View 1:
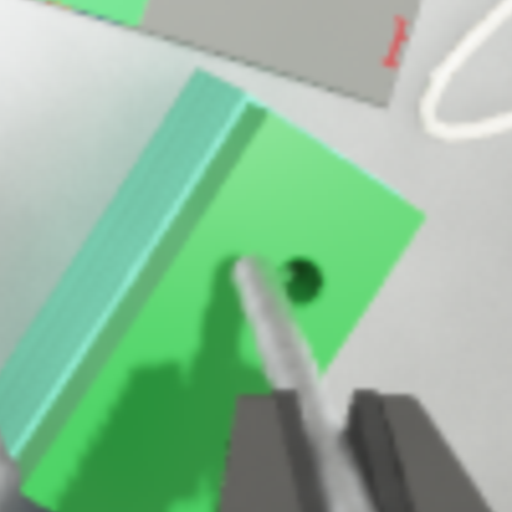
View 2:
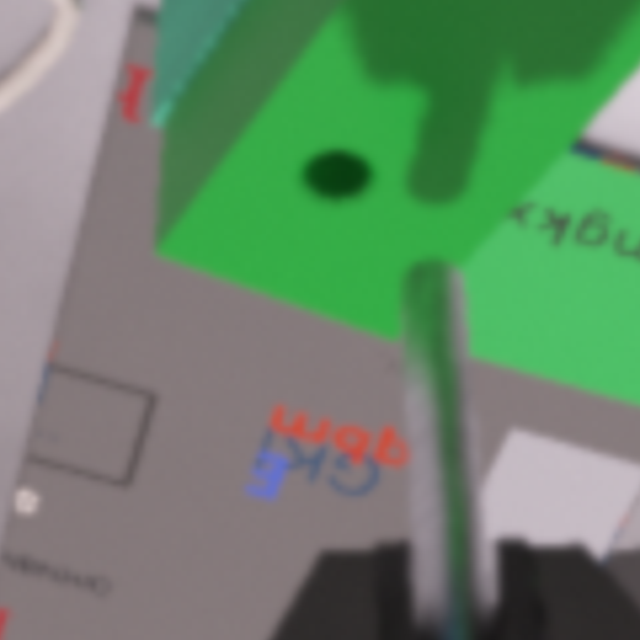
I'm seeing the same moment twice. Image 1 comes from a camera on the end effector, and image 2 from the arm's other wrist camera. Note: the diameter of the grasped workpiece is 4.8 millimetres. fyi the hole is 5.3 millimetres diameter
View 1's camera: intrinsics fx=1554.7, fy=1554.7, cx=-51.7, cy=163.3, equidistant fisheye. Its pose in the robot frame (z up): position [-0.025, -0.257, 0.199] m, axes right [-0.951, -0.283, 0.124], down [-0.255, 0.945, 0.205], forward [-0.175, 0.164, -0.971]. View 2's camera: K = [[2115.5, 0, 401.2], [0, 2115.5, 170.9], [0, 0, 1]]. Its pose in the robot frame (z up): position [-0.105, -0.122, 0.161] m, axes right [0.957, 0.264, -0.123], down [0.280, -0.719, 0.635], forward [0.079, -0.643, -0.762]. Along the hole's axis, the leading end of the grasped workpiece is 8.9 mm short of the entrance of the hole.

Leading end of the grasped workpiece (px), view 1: [254, 274]
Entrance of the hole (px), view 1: [300, 283]
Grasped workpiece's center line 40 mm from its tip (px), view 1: [326, 463]
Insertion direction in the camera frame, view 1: [0.03, -0.11, 0.99]
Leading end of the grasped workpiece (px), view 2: [432, 285]
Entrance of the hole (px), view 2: [337, 178]
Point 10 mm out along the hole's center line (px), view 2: [338, 276]
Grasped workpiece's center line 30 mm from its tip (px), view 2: [450, 564]
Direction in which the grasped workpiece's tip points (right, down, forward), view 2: [-0.03, -0.53, 0.85]
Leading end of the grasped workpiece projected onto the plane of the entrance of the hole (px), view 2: [427, 199]
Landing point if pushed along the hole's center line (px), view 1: [241, 260]

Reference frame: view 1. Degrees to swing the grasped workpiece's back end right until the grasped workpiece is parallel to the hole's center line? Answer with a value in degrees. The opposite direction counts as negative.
0.0

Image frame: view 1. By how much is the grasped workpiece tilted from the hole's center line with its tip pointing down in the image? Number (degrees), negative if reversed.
-12.8

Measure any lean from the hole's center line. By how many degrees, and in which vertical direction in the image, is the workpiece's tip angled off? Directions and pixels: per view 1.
12.8° up

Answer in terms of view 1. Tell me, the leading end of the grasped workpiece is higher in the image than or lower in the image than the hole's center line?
Higher

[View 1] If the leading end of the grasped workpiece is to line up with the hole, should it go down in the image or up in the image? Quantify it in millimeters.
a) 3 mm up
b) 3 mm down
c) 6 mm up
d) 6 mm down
b

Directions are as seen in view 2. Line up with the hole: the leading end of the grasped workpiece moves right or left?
Left

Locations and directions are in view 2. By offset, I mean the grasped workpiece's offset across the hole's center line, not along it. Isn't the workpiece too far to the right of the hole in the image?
Yes
